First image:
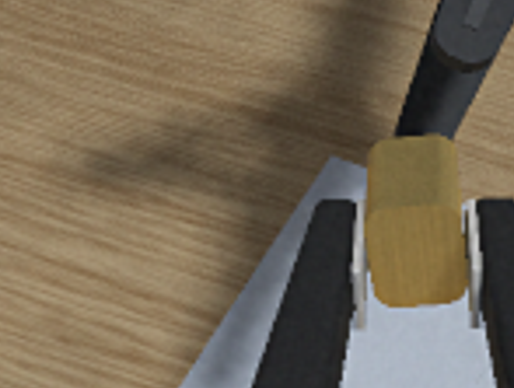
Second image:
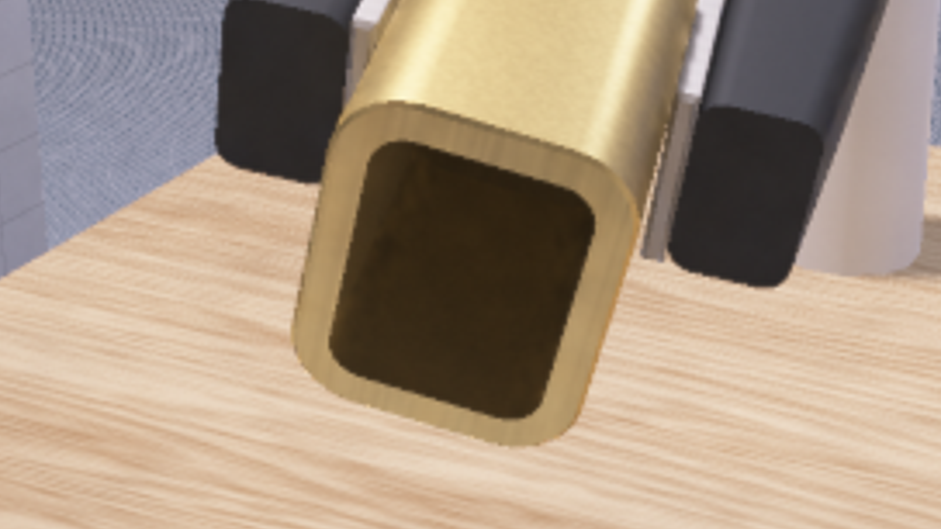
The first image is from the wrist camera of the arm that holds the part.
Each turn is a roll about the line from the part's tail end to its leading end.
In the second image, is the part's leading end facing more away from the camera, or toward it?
toward
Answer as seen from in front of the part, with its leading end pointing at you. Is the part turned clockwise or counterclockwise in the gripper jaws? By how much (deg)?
5 degrees clockwise
